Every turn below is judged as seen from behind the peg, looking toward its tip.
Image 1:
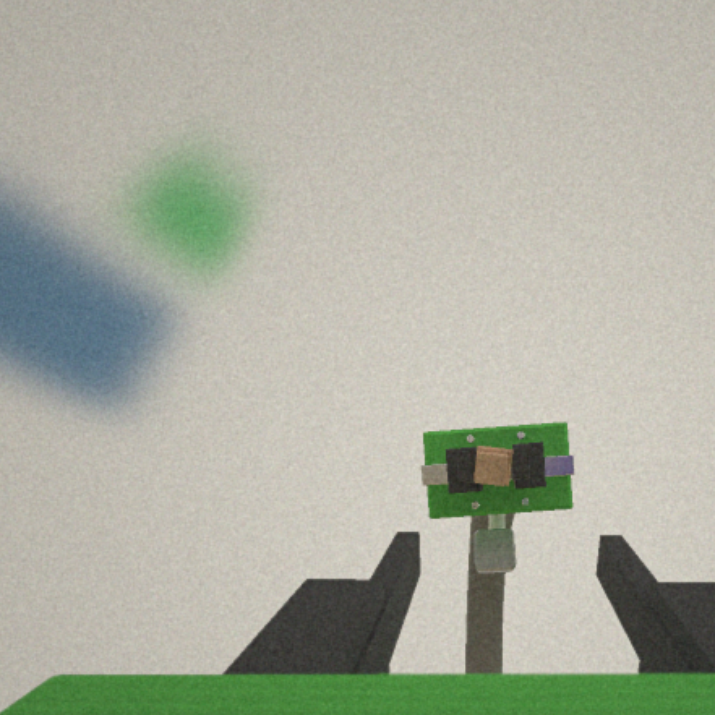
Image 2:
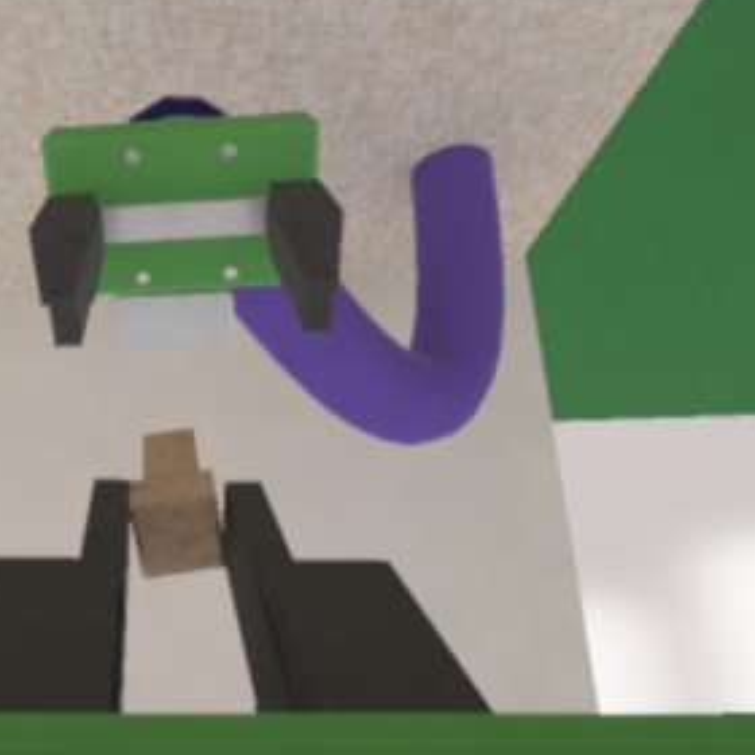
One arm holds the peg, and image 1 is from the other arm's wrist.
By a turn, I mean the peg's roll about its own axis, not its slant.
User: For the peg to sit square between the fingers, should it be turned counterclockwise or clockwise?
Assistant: Clockwise
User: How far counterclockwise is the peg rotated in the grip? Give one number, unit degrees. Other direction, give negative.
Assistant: 11
